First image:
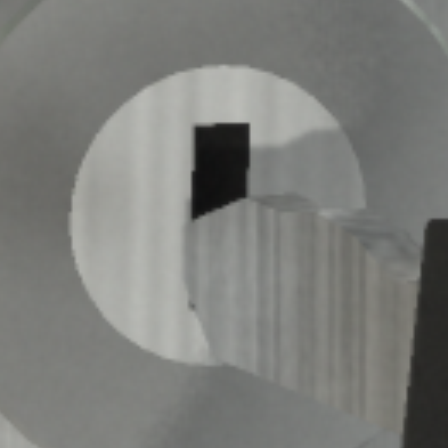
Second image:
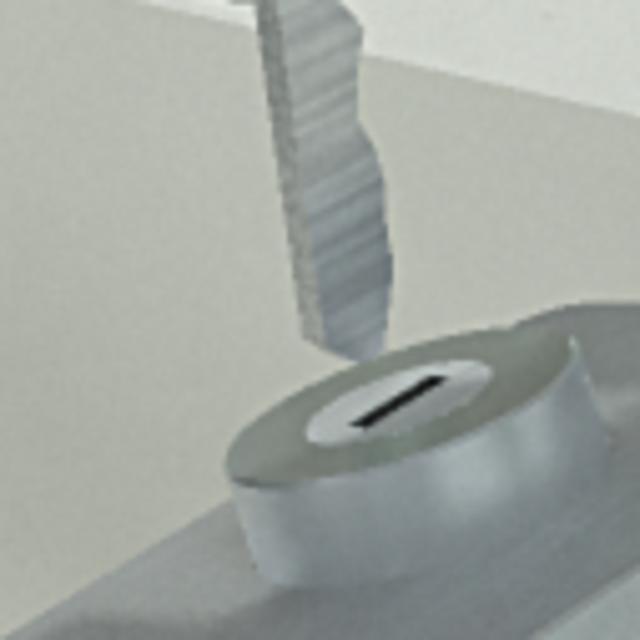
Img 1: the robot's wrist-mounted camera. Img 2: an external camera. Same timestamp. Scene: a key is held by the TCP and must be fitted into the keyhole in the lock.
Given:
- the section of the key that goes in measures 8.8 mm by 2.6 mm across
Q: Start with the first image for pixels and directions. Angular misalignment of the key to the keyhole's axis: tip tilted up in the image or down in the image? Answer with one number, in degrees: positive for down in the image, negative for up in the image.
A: 1
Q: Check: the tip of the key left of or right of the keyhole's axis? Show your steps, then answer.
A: Tip at [207, 250], keyhole at [219, 216]
Gap along the axis ≈ 4.3 mm
Pushed straight in, it lands at [187, 232]
Its miss has a component of 32.1 px left
Scale that way ≈ 19.97 px/mm
Offset = 32.1 / 19.97 = 1.6 mm
So: left
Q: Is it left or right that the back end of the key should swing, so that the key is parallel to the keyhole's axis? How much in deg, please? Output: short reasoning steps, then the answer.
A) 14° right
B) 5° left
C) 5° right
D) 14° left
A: Tip at [207, 250]
10 mm back along its center line: [311, 286]
If it were straight, that would be at [258, 295]
The difference has a component of 55.2 px right
At about 21.87 px/mm, that's 55.2 / 21.87 = 2.5 mm
Its back end leans asin(2.5 / 10) = 14° that way, so its tip points left
So: D
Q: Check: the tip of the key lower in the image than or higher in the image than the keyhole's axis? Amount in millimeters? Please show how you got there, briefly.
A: Tip at [207, 250], keyhole at [219, 216]
Gap along the axis ≈ 4.3 mm
Pushed straight in, it lands at [187, 232]
Its miss has a component of 15.1 px down in the image
Scale that way ≈ 20.21 px/mm
Offset = 15.1 / 20.21 = 0.7 mm
So: lower, 0.7 mm
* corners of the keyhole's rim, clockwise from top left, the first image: [193, 124], [249, 123], [245, 307], [189, 308]
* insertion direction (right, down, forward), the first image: [-0.22, -0.08, 0.97]
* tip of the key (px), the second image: [359, 354]
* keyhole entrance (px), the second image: [398, 402]
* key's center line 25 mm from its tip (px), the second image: [317, 50]
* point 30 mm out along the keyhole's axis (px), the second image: [272, 33]
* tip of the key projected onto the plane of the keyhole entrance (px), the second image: [377, 406]
